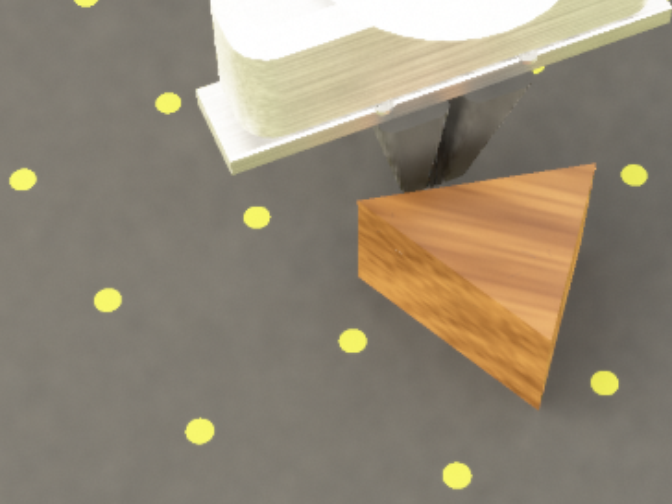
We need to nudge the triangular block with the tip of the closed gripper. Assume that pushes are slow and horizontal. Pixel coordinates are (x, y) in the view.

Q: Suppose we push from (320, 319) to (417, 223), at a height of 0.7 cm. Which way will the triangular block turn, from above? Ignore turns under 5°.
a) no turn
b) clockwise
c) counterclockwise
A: b
